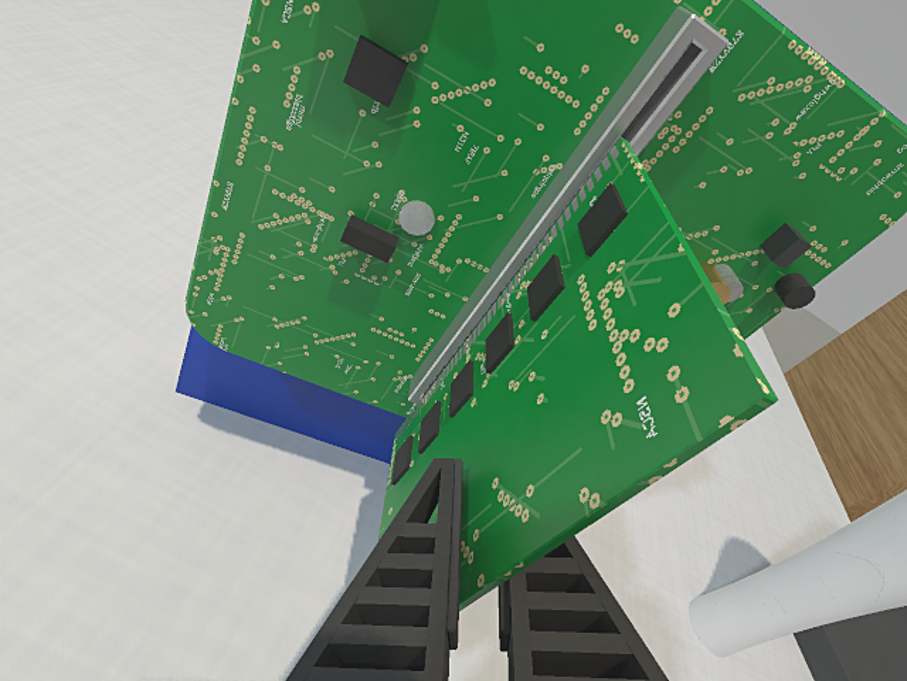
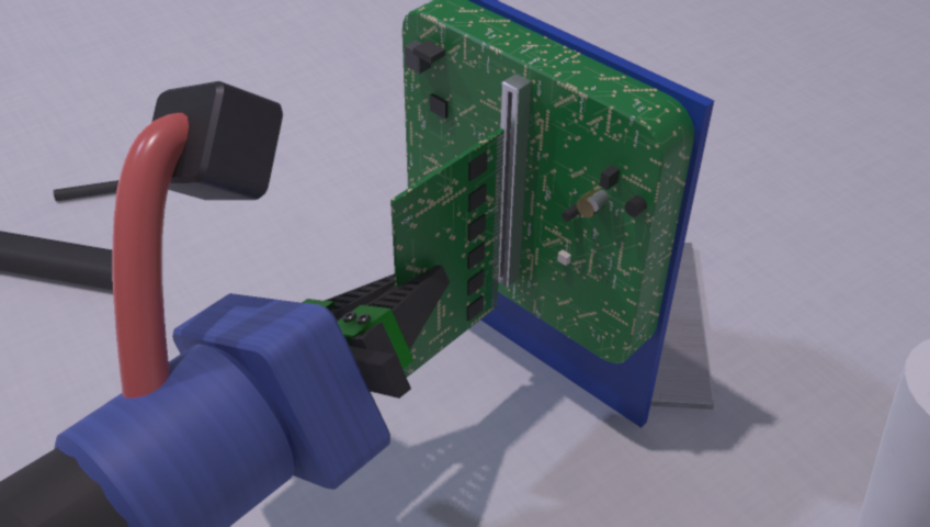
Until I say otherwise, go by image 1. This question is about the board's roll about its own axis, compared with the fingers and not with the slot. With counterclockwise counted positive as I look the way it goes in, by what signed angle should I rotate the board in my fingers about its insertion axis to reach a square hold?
30°
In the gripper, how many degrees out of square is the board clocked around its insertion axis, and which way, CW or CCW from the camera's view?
30° CW
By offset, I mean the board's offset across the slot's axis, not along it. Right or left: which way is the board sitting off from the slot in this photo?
left
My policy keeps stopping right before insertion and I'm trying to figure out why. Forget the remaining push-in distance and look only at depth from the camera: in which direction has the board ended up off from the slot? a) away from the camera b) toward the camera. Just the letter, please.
a
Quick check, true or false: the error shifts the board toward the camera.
False
